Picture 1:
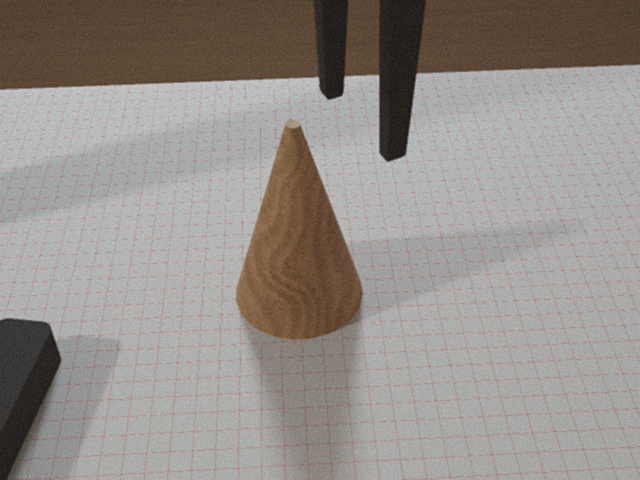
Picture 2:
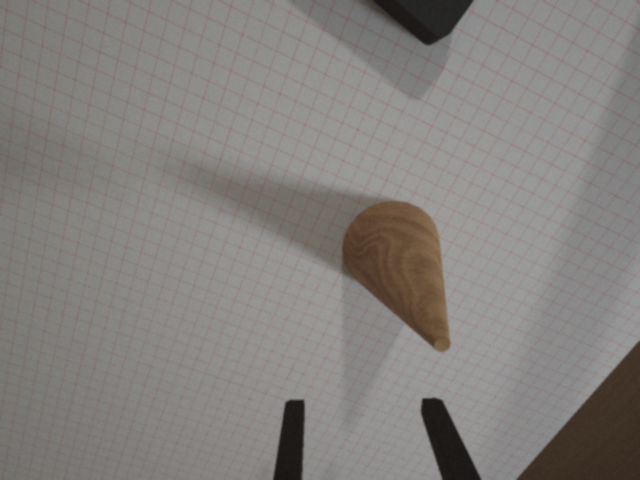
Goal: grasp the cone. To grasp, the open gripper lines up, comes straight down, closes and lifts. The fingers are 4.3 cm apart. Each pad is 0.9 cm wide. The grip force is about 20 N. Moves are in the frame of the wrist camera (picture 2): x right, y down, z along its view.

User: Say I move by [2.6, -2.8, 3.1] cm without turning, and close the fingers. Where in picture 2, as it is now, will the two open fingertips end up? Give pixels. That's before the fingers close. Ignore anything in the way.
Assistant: [364, 312] and [458, 311]

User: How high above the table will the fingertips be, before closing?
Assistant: 8.1 cm

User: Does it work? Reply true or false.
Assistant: true
